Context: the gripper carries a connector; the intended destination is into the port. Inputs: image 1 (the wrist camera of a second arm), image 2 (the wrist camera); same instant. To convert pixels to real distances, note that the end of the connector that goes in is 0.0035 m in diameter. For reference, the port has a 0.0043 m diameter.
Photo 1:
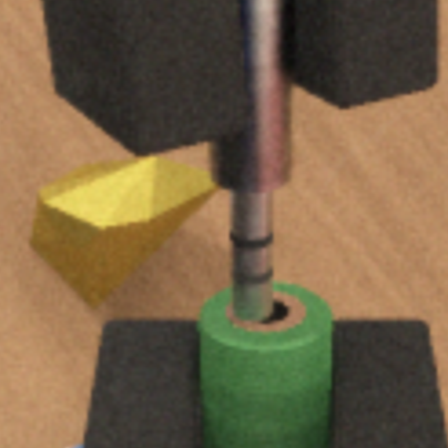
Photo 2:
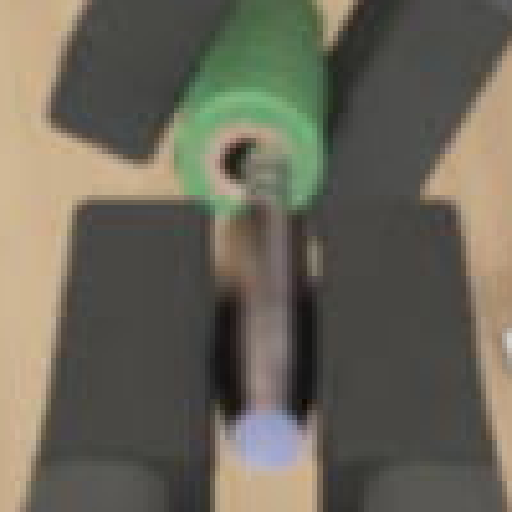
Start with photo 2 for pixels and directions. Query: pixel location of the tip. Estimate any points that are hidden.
[266, 161]
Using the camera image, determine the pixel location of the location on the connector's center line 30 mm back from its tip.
[266, 358]
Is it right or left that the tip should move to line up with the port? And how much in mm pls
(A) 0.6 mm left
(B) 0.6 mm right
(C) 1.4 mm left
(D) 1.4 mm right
C
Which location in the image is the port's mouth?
[247, 162]
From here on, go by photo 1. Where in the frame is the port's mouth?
[265, 311]
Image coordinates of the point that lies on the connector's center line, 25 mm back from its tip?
[249, 45]
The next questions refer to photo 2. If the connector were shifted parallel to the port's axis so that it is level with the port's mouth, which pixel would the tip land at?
[266, 159]
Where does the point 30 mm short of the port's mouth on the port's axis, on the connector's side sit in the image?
[225, 388]
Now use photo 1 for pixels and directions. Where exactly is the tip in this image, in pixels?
[252, 314]
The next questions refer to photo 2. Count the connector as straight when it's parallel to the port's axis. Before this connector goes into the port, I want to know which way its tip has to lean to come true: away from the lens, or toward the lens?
Toward the lens
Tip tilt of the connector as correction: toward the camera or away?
As correction, the tip should be tilted 4° toward the camera.
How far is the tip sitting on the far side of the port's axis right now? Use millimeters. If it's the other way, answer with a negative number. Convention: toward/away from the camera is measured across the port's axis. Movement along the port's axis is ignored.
-0.4
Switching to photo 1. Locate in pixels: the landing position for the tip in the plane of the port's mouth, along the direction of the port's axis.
[252, 316]
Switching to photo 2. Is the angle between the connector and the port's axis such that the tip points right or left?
left
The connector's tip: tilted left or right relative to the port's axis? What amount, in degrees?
left, 2°
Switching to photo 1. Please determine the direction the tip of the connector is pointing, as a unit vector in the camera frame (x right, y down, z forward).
[0.00, 0.83, 0.56]
